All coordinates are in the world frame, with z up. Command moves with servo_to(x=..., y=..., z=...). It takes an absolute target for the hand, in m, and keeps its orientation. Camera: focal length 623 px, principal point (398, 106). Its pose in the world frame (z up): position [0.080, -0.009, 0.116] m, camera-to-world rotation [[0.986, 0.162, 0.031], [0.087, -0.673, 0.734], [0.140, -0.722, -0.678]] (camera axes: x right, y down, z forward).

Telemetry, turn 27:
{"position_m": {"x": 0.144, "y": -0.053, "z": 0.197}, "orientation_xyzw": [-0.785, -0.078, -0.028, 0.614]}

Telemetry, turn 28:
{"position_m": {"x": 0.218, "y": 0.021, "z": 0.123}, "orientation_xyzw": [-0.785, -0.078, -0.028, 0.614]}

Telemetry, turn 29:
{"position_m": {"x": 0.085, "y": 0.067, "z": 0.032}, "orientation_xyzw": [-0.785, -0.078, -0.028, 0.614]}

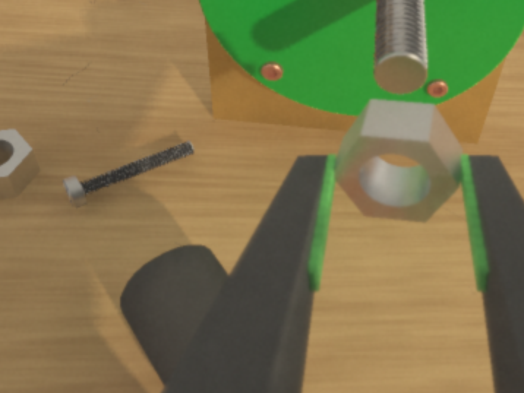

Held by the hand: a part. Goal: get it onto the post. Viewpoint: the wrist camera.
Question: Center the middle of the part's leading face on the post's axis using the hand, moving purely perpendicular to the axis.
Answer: servo_to(x=0.085, y=0.067, z=0.029)

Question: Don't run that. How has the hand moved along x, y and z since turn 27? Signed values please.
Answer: {"x": -0.059, "y": 0.120, "z": -0.165}
